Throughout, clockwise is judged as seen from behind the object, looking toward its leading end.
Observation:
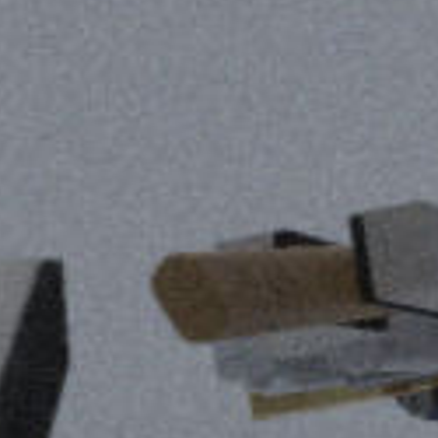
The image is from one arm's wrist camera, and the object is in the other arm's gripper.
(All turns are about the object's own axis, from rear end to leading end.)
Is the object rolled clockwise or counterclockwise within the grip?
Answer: Clockwise
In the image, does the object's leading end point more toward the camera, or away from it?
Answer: Toward
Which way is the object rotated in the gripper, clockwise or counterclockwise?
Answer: Clockwise
